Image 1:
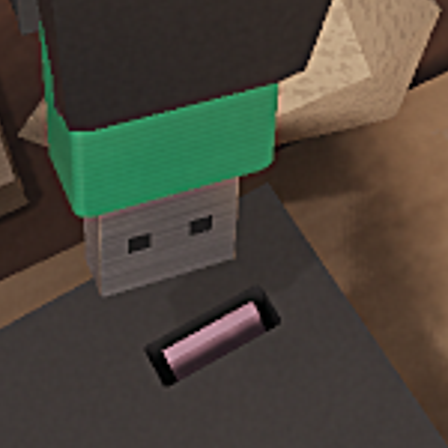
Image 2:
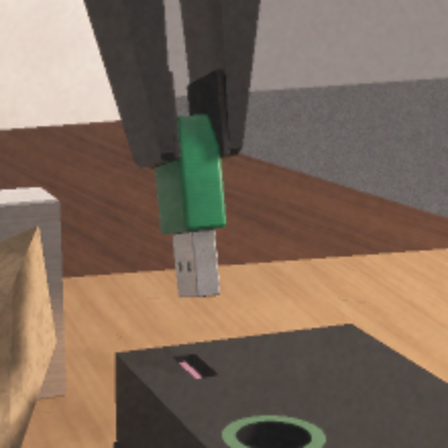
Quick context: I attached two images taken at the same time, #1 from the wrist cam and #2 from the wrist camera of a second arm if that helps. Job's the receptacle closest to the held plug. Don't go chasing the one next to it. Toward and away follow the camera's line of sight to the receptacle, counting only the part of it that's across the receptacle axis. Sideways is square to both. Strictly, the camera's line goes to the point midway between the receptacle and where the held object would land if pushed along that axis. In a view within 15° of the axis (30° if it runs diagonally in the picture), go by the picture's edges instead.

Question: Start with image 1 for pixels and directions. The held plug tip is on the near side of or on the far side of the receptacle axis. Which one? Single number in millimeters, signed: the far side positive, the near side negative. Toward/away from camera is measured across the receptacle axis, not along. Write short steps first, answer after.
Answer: Image 1: tip at (160, 259), receptacle at (212, 334)
Image 2: tip at (199, 296), receptacle at (195, 366)
Let g be the gap along the axis, d the offset away from image 1's camera, and s the offset to the right in image 1
s ≈ -1.4 mm
In image 1 it looks 7.5 mm out along the axis: 0.52 g + 0.85 d + 0.01 s = 7.5
In image 2 it looks 13.0 mm out along the axis: 0.93 g - 0.11 d + 0.34 s = 13.0
Solving: g = 14.5 mm, d = 0.0 mm
=> 0.0
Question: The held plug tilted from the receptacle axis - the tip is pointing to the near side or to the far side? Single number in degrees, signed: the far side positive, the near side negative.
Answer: -1
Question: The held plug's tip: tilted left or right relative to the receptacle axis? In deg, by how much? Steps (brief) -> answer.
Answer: Tip at (160, 259)
10 mm back along its center line: (160, 178)
If it were straight, that would be at (128, 192)
The difference has a component of 35.1 px right
At about 12.56 px/mm, that's 35.1 / 12.56 = 2.8 mm
Its tail end leans asin(2.8 / 10) = 16° that way, so its tip points left
=> 16° left
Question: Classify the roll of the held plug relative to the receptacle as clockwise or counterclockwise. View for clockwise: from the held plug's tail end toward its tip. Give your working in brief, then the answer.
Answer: Across its tip, its midline runs from (93, 279) to (225, 240)
Matched to the receptacle, that would run from (94, 282) to (223, 237)
So it's rolled about 3° clockwise
=> Clockwise
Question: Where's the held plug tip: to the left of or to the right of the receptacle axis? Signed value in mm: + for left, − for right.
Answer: +1.4
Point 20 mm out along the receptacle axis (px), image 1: (158, 215)
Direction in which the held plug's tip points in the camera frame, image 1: [0.00, 0.78, 0.63]
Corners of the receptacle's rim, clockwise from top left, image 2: (171, 356), (195, 353), (219, 375), (195, 378)
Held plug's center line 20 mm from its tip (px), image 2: (188, 187)
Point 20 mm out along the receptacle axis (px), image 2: (196, 265)
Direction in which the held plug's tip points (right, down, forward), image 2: [0.10, 0.98, 0.15]
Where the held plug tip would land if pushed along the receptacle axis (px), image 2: (197, 368)
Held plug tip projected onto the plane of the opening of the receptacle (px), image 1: (199, 342)
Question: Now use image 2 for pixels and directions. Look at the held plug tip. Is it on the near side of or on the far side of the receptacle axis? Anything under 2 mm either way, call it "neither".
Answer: neither
